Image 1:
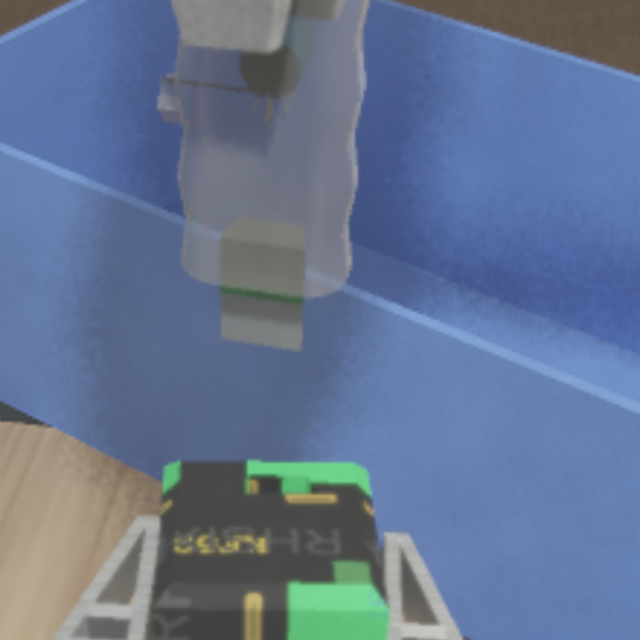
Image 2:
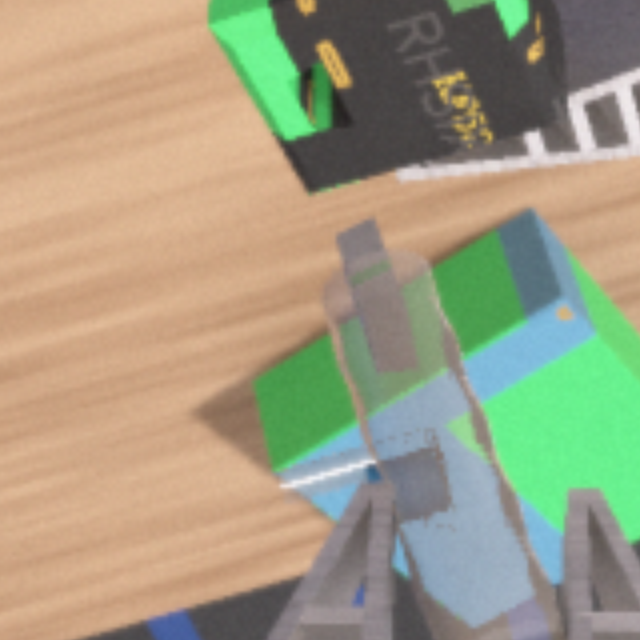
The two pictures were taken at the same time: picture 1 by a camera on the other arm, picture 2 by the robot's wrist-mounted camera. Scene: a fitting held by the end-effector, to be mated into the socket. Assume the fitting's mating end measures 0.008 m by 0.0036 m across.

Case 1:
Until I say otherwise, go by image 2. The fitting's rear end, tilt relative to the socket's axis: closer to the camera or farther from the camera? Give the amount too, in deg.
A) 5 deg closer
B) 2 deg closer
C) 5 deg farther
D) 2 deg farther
A

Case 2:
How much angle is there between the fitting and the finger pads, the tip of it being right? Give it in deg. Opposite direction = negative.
-17

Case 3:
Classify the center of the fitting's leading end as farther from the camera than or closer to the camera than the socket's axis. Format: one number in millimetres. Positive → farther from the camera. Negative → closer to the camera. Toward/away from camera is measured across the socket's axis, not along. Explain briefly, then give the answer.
Image 2: tip at (360, 253), socket at (319, 100)
Image 1: tip at (264, 334), socket at (278, 484)
Let g be the gap along the axis, d the offset away from image 2's camera, and s the offset to the right in image 2
s ≈ 3.8 mm
In image 2 it looks 13.0 mm out along the axis: 0.67 g + 0.74 d - 0.01 s = 13.0
In image 1 it looks -1.9 mm across the axis (right is positive): -0.94 d - 0.35 s = -1.9
Solving: g = 18.8 mm, d = 0.6 mm
=> +0.6

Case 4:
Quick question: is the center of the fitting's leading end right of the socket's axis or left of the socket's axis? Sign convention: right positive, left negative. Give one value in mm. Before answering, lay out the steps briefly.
Tip at (360, 253), socket at (319, 100)
Gap along the axis ≈ 18.7 mm
Pushed straight in, it lands at (360, 106)
Its miss has a component of 41.0 px right
Scale that way ≈ 10.66 px/mm
Offset = 41.0 / 10.66 = 3.8 mm
=> +3.8

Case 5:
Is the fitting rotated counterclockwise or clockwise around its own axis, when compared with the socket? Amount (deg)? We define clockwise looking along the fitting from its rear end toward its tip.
13 deg clockwise

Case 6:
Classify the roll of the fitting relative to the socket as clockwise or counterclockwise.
clockwise

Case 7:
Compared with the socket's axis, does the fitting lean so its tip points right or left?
left
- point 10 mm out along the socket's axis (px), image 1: (281, 400)
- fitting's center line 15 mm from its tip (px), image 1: (267, 199)
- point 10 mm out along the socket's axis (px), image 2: (318, 177)
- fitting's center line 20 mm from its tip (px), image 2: (417, 414)
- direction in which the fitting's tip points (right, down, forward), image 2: [-0.27, -0.78, 0.56]
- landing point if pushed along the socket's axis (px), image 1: (259, 499)
